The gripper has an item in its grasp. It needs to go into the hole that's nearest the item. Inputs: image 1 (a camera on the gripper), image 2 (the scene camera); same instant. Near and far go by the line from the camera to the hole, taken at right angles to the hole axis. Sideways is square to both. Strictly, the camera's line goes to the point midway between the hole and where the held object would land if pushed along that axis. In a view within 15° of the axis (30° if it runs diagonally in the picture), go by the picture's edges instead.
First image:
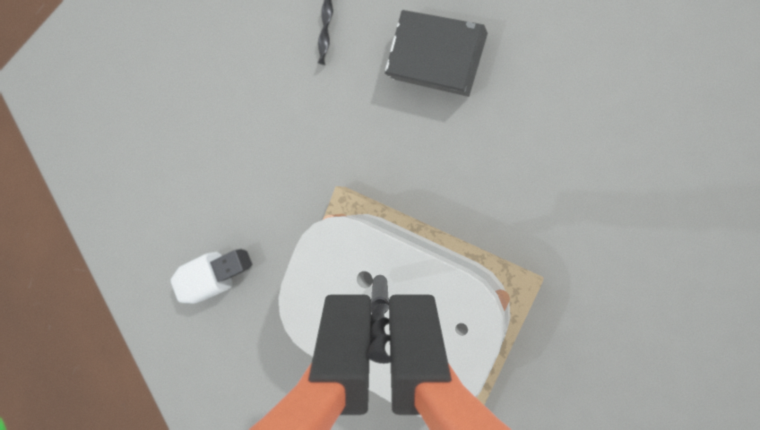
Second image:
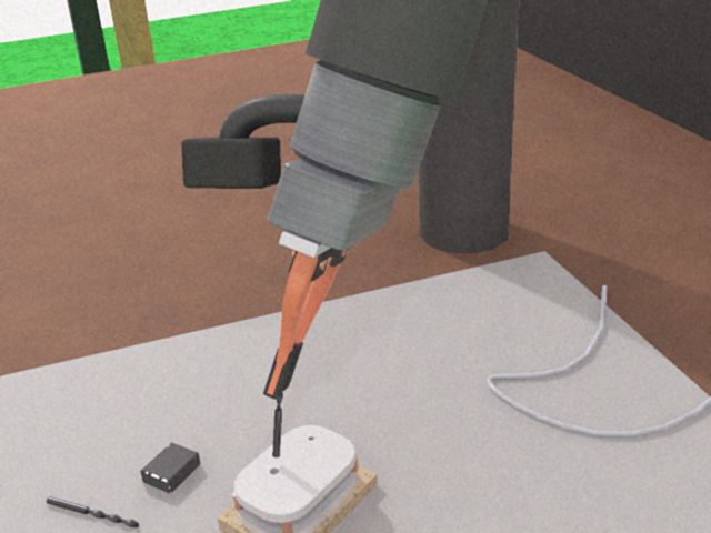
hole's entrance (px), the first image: (364, 279)
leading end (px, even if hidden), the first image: (380, 281)
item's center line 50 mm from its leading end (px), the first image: (380, 343)
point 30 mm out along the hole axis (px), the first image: (316, 301)
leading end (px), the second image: (276, 456)
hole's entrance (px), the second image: (274, 471)
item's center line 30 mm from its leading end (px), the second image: (278, 401)
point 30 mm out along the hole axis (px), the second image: (268, 425)
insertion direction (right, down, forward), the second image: [0.05, 0.86, 0.50]
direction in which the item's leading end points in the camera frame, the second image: [-0.06, 0.98, 0.20]
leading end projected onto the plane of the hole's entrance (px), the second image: (277, 462)
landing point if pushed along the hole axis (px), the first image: (385, 279)

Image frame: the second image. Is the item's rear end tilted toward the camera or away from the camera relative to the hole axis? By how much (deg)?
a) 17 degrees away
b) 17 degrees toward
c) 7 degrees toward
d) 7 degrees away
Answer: a

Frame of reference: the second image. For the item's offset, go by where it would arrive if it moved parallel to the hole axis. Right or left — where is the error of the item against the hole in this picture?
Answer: Right

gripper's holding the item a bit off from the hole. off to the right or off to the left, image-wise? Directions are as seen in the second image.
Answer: to the right

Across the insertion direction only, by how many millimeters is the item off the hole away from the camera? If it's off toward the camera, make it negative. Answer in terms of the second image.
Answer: +5.8 mm

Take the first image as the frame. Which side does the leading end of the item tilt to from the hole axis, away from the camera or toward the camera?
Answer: away
